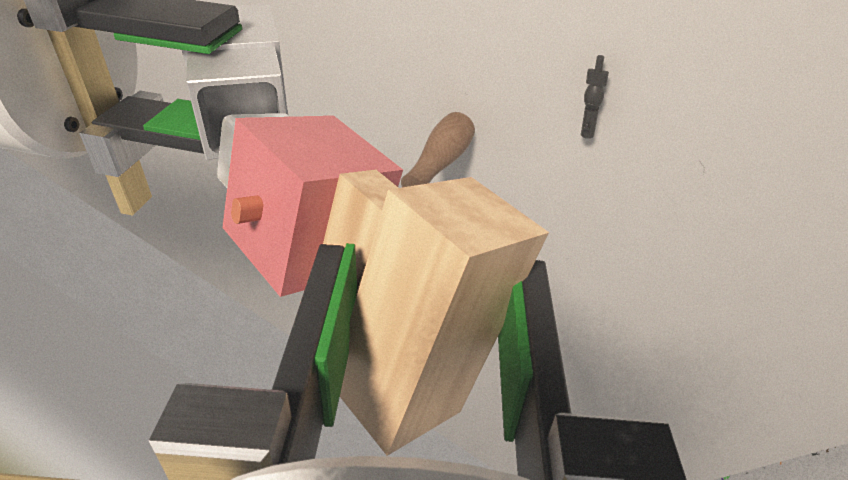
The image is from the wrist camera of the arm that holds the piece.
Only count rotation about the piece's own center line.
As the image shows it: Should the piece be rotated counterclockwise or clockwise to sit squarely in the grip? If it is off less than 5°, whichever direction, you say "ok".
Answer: Counterclockwise
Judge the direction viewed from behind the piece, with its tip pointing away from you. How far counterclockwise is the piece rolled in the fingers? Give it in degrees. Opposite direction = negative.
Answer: -19
